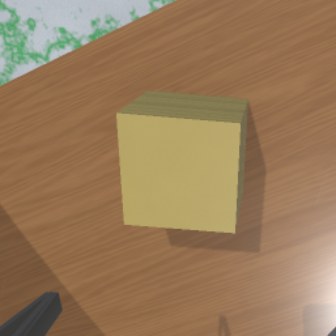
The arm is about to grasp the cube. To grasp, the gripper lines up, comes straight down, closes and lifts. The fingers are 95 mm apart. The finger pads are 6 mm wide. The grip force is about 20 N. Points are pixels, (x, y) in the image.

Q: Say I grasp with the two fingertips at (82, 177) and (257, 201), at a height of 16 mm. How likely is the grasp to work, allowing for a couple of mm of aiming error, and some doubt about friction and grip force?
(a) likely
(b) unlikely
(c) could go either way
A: a
